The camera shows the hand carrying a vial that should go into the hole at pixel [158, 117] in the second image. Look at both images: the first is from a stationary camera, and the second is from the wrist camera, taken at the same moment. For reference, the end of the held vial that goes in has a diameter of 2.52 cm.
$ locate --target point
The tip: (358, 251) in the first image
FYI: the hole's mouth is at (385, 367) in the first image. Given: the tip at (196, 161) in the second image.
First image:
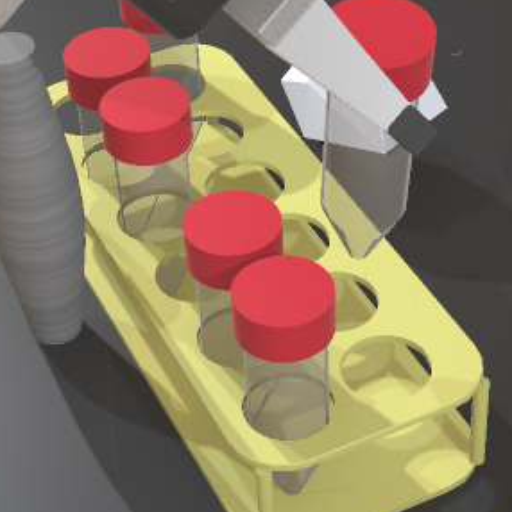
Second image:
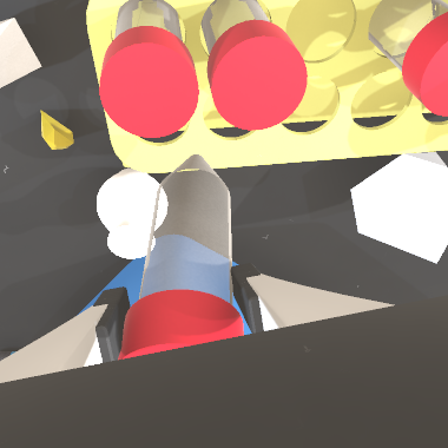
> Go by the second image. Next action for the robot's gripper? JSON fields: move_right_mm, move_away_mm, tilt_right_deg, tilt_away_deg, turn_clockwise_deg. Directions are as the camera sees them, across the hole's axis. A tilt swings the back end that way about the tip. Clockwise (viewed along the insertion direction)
{"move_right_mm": -13.6, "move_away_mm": 2.0, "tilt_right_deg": 7, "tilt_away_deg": 0, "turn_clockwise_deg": 0}
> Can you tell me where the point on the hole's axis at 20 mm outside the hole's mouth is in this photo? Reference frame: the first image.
(386, 322)
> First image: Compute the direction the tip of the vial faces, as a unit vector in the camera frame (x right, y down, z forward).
[0.01, 0.67, 0.74]
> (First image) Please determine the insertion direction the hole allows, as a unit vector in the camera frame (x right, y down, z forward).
[0.07, 0.75, 0.66]
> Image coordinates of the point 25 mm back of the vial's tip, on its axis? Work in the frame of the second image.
(193, 203)
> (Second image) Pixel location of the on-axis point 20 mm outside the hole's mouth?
(159, 141)
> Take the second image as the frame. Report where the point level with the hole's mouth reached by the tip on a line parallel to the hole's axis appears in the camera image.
(188, 111)
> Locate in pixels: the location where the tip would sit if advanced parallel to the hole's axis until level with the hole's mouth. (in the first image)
(359, 342)
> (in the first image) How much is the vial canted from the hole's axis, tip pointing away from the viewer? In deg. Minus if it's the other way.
6
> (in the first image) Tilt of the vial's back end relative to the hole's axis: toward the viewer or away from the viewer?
Toward
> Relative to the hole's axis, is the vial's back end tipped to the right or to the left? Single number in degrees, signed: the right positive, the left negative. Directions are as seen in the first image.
4
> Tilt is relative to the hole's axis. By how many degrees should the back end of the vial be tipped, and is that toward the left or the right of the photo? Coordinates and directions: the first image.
4°, toward the left.
